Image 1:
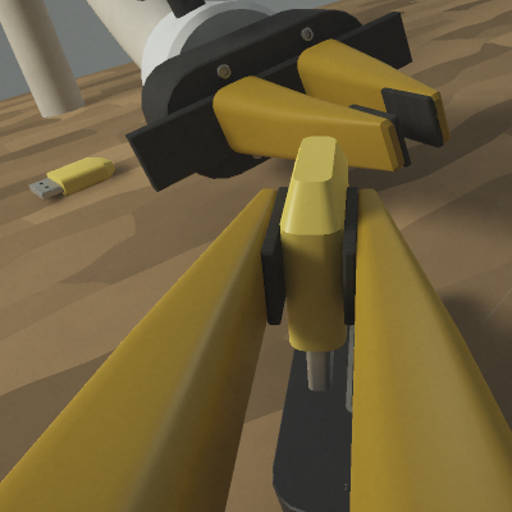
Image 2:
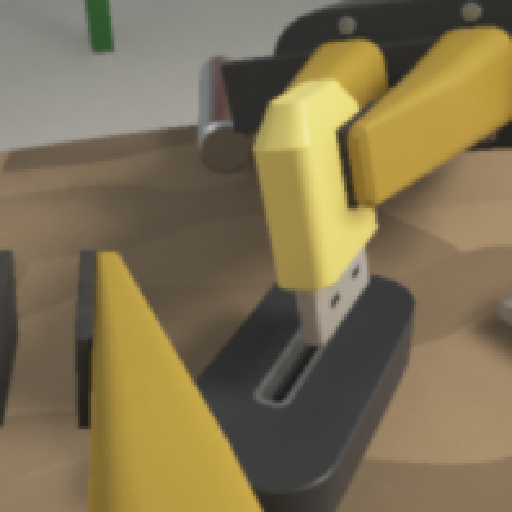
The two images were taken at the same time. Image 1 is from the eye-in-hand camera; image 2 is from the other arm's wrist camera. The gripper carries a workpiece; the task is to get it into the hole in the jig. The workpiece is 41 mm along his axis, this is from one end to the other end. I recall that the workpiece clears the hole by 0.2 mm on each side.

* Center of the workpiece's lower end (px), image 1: [324, 341]
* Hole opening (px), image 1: [363, 361]
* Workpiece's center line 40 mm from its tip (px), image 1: [316, 162]
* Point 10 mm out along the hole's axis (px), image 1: [354, 323]
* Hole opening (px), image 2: [298, 358]
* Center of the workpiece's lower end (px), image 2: [338, 310]
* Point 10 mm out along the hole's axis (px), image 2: [299, 314]
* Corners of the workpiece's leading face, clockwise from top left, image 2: [350, 279], [370, 280], [323, 347], [301, 345]
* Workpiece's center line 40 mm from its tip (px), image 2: [304, 96]
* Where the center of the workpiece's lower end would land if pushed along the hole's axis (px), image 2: [335, 354]
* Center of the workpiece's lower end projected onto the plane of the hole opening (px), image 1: [335, 378]

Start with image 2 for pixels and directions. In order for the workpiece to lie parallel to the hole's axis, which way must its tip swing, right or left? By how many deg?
Left, 9.5°

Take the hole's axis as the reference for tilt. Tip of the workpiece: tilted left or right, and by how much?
Right by 9.5°

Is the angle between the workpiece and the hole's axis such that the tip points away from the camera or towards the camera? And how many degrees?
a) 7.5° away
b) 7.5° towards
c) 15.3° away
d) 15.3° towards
b

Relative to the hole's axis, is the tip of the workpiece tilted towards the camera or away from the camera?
Towards

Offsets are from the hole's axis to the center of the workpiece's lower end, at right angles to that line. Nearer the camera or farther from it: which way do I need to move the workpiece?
Nearer the camera.

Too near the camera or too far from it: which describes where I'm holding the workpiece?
Too far from it.
